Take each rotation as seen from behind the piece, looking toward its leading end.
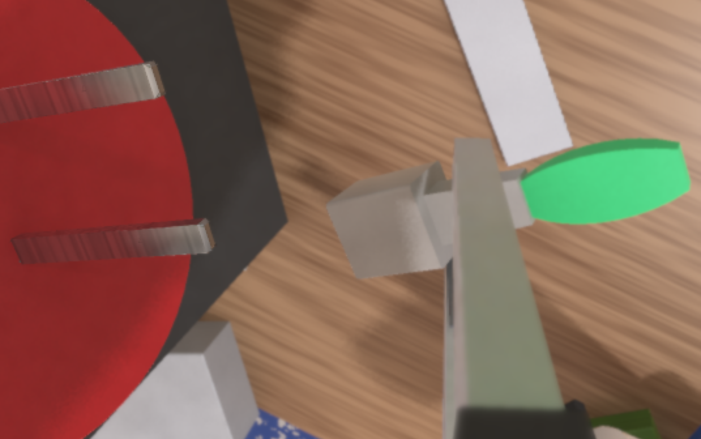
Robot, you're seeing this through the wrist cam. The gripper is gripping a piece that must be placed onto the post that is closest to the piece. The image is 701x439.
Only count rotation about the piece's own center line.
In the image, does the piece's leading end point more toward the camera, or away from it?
away
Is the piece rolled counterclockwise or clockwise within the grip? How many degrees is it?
clockwise, 21°
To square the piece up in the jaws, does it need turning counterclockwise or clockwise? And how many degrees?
counterclockwise, 21°
